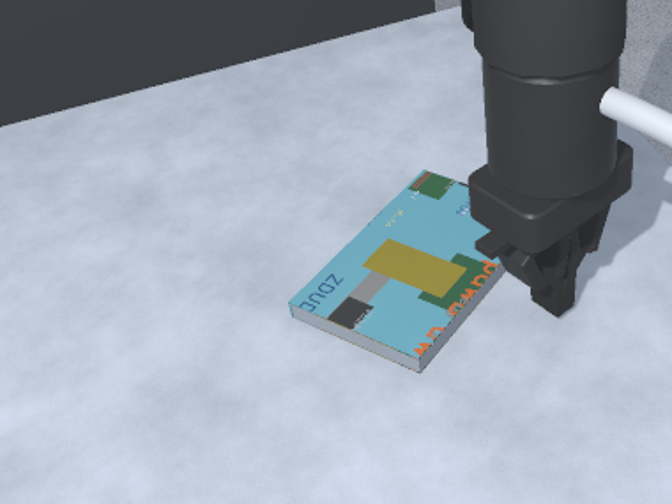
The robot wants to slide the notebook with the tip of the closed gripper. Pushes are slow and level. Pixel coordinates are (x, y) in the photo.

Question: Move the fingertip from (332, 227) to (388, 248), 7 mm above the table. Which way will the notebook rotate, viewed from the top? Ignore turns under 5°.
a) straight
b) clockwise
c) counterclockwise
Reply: a
